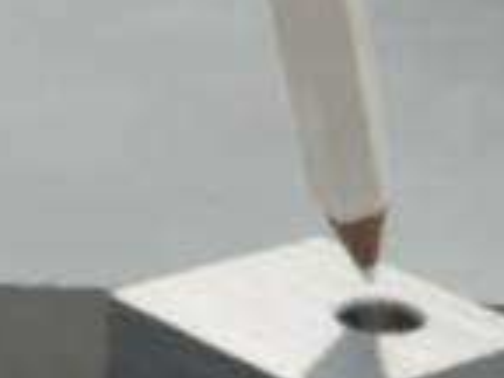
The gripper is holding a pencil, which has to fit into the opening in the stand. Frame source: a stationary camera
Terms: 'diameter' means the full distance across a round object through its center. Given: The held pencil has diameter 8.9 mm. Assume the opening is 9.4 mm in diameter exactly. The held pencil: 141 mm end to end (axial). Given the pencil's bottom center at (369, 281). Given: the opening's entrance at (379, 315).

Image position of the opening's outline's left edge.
(336, 311)

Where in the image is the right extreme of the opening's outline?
(422, 319)

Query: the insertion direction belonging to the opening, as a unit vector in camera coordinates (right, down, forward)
[-0.07, 0.89, 0.45]

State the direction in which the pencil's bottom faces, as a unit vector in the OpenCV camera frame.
[0.14, 0.56, 0.81]

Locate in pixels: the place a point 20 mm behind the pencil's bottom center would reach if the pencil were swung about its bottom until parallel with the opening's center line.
(385, 103)

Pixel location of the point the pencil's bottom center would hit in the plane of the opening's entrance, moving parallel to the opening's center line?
(367, 302)

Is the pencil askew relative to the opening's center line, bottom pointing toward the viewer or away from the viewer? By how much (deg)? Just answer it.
30° away

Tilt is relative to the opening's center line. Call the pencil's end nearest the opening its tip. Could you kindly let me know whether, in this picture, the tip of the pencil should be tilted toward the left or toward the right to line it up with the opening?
The tip should be tilted toward the left.

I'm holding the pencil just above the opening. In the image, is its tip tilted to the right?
Yes

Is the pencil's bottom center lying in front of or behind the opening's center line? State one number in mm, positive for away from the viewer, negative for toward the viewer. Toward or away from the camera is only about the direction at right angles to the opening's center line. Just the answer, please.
3.6

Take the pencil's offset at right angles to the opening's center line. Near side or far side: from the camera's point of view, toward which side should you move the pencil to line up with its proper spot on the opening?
Near side

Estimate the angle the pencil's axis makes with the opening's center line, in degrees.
31
